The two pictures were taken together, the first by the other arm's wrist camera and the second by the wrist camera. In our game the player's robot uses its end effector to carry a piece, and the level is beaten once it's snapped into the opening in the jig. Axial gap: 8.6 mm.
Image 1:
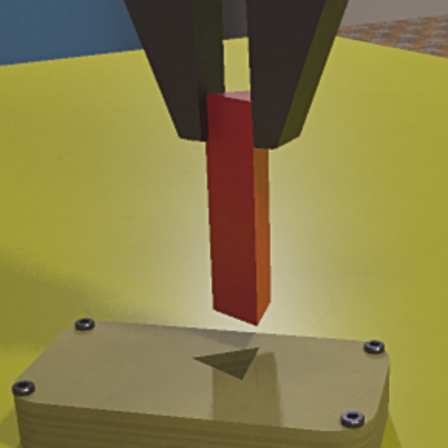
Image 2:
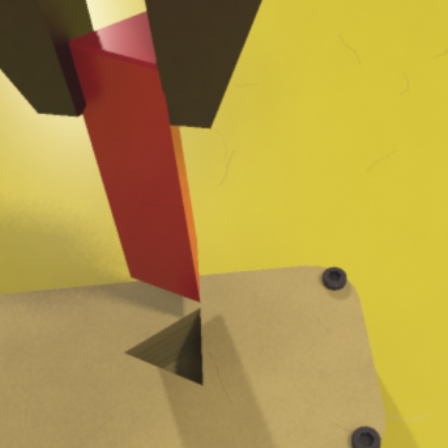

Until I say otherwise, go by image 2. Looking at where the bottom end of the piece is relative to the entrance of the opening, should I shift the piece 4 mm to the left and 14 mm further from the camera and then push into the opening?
No. That move goes the wrong way. Move the piece 4 mm to the left and 14 mm nearer to the camera. Then guide it straight in.
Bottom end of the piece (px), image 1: [247, 314]
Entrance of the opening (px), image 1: [231, 361]
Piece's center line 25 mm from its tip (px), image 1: [245, 236]
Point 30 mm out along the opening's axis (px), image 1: [226, 266]
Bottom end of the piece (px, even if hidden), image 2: [176, 274]
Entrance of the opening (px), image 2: [175, 347]
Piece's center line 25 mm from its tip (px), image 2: [162, 204]
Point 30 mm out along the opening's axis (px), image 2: [156, 272]
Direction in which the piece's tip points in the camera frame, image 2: [0.00, 0.65, 0.76]
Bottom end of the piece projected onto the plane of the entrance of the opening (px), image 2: [180, 294]
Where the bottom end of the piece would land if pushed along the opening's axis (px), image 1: [248, 339]
